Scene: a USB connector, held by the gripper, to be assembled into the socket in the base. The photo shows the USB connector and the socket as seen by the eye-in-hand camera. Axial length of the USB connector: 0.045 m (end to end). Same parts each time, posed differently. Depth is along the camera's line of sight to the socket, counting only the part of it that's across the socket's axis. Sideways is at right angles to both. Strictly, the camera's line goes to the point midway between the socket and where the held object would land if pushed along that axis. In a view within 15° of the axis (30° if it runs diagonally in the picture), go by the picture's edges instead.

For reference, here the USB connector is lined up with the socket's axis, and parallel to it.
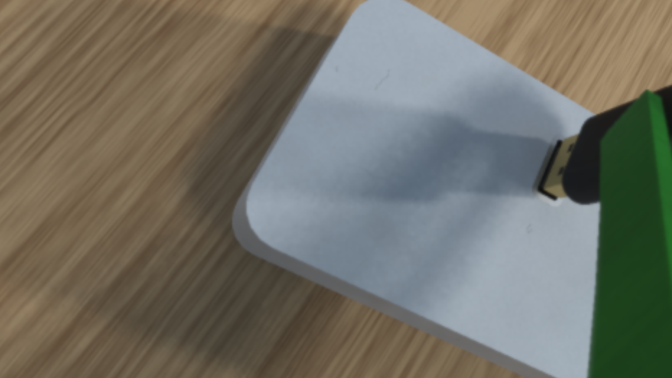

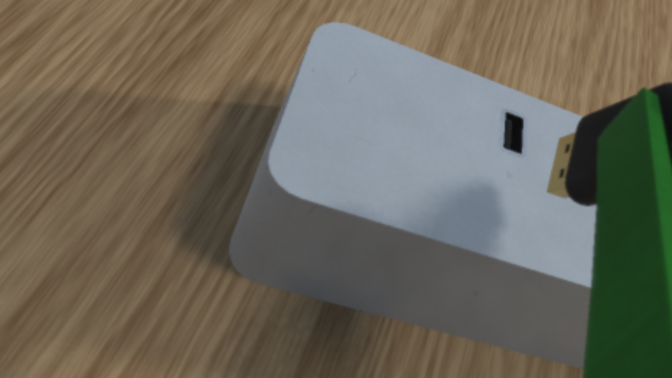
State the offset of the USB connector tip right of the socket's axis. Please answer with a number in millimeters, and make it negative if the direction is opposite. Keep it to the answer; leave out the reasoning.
+13
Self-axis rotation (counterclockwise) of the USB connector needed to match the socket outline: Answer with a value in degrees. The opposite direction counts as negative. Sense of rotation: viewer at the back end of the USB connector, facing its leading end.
-1
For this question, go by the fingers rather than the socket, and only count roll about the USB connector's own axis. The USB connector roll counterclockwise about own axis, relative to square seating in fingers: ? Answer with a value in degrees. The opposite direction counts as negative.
+10
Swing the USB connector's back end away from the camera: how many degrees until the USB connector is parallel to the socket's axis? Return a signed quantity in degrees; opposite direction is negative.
+27

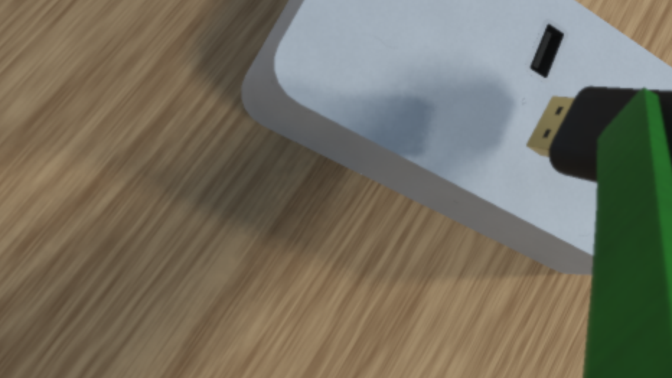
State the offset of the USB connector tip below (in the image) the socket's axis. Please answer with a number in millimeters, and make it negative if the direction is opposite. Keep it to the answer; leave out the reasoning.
+15
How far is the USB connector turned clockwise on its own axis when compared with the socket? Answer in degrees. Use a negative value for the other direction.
+2
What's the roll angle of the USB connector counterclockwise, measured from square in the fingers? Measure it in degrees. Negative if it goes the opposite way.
-2
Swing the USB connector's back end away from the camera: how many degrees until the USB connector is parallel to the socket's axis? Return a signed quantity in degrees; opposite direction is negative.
+4

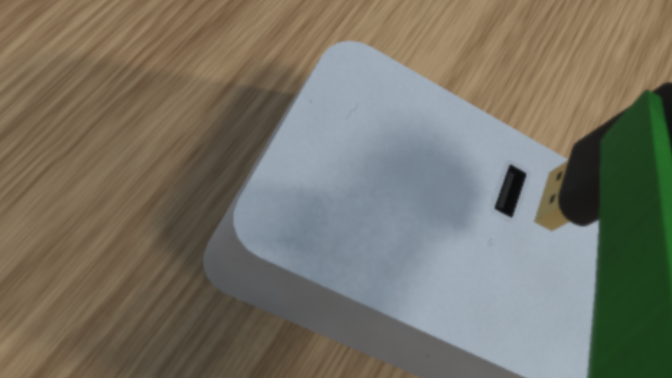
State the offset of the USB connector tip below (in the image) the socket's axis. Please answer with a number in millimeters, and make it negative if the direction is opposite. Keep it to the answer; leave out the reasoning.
+6
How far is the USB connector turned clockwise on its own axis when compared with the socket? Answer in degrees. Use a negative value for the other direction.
0
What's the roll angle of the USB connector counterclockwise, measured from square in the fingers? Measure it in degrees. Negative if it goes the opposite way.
0
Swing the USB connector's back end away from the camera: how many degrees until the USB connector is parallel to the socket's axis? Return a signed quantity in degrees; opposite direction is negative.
0

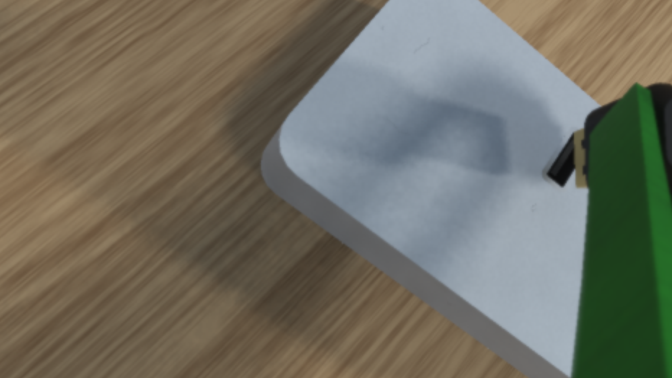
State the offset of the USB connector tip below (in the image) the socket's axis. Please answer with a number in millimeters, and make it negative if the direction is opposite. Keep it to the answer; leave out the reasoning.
+1
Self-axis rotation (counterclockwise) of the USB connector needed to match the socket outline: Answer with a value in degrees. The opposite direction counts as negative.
-37
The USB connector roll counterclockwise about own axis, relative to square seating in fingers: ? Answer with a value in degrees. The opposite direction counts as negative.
+28
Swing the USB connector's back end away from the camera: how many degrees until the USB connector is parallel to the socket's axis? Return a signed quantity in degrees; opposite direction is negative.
+9

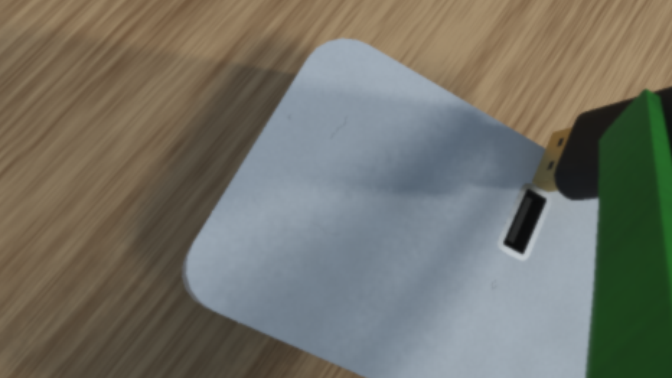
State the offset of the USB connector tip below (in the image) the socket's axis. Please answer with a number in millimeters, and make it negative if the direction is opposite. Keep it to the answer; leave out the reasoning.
-10
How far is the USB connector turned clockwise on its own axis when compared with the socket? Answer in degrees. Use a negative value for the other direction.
-1
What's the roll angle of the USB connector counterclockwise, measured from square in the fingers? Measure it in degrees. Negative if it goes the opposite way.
0
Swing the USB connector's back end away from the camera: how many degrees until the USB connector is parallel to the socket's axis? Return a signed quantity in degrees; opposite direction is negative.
-4

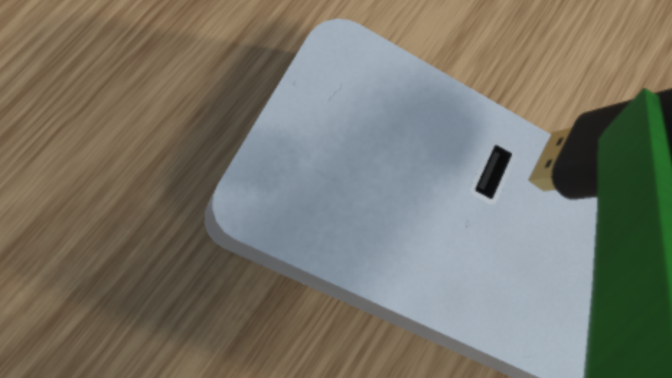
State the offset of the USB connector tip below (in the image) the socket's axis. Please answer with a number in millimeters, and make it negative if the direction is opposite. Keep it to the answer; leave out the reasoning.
+2
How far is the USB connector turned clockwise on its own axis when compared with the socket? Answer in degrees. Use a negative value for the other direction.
+4
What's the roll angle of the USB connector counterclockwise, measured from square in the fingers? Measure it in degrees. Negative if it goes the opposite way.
-4
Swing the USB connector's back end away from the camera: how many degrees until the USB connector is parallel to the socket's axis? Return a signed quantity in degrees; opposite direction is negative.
-4

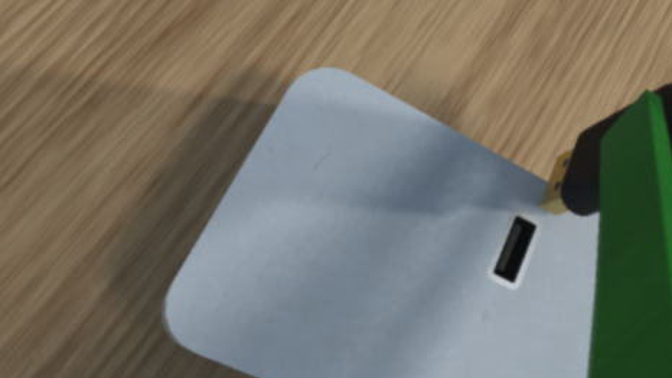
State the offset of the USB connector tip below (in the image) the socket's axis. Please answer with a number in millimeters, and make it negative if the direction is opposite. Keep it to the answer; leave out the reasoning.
-10
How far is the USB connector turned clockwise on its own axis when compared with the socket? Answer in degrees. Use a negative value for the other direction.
0
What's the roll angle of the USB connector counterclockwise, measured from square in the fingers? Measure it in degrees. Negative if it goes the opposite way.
0
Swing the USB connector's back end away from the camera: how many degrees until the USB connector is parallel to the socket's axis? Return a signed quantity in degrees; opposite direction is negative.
-3
